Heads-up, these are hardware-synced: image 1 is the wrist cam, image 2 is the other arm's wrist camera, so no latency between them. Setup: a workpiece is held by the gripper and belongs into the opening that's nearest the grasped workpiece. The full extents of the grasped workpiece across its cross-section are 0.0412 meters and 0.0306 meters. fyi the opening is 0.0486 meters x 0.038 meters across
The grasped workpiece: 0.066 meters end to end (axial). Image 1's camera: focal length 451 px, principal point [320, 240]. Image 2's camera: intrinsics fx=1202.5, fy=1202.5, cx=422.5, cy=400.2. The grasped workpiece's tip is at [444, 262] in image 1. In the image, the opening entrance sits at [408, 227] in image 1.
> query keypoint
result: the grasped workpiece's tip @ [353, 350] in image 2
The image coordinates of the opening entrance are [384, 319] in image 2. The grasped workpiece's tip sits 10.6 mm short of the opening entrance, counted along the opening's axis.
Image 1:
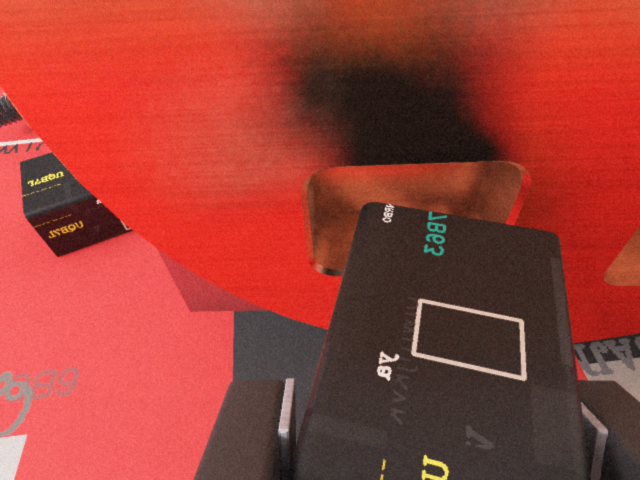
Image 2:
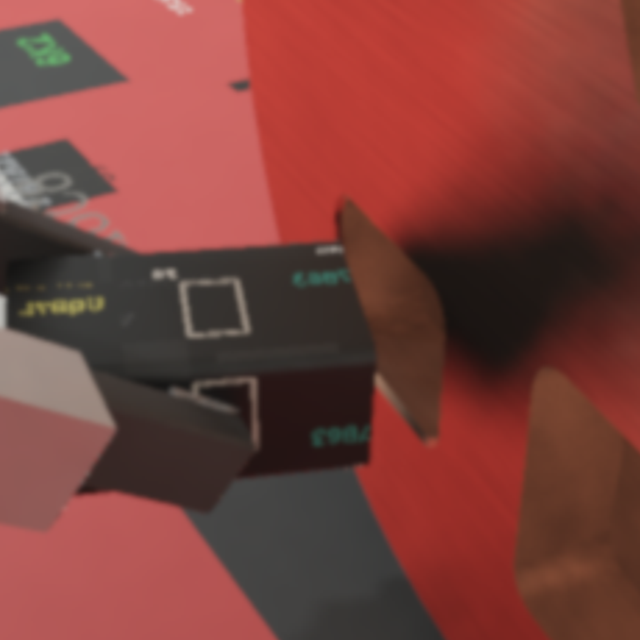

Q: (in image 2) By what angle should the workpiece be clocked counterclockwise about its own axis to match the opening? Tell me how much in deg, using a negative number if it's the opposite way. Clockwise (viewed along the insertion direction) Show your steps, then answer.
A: Across its tip, its midline runs from [350, 407] to [356, 288]
Matched to the opening, that would run from [351, 409] to [355, 286]
So it's rolled about 2° clockwise
Answer: 2
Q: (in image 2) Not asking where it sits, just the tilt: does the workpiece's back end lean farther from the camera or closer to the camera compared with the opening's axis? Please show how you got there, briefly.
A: If it were straight, the workpiece would be seen about 70° from end-on
It's seen about 80° from end-on
Its back end leans 80 - 70 = 10° farther from the camera, so its tip points closer to the camera
Answer: Farther
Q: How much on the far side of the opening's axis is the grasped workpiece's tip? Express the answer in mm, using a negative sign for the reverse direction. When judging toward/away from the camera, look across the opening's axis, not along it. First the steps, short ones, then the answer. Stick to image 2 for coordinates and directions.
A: Image 2: tip at [353, 350], opening at [384, 319]
Image 1: tip at [444, 262], opening at [408, 227]
Let g be the gap along the axis, d the offset away from image 2's camera, and s the offset downward in image 2
s ≈ 4.7 mm
In image 2 it looks 7.9 mm out along the axis: 0.93 g + 0.37 d = 7.9
In image 1 it looks 6.9 mm across the axis (right is positive): -0.9 d + 0.44 s = 6.9
Solving: g = 10.6 mm, d = -5.4 mm
Answer: -5.4
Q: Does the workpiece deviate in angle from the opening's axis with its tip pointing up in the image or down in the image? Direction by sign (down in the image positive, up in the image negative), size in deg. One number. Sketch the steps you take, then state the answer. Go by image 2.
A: Tip at [353, 350]
30 mm back along its center line: [205, 362]
If it were straight, that would be at [213, 388]
The difference has a component of 26.8 px up in the image
At about 5.09 px/mm, that's 26.8 / 5.09 = 5.3 mm
Its back end leans asin(5.3 / 30) = 10° that way, so its tip points down in the image
Answer: 10
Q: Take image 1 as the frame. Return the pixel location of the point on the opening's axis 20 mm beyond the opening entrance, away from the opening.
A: [419, 296]
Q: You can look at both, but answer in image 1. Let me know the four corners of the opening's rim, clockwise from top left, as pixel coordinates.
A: [304, 172], [533, 164], [490, 270], [314, 274]
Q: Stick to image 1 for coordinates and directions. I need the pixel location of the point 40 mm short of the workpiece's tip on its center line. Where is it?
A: [428, 436]
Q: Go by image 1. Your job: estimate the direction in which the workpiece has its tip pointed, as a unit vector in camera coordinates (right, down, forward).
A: [0.25, -0.73, 0.64]
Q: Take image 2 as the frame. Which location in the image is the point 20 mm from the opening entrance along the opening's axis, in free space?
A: [297, 342]
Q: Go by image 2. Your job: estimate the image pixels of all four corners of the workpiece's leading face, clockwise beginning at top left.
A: [337, 233], [377, 351], [370, 473], [333, 349]
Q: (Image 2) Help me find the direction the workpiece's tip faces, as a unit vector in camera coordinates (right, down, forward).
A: [0.97, -0.09, 0.23]
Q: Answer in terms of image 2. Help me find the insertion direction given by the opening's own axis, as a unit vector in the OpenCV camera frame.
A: [0.89, -0.26, 0.38]
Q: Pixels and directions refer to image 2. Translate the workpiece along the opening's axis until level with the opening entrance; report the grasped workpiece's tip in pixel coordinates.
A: [399, 338]
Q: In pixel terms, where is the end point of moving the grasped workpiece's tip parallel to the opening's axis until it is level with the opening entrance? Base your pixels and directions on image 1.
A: [437, 227]
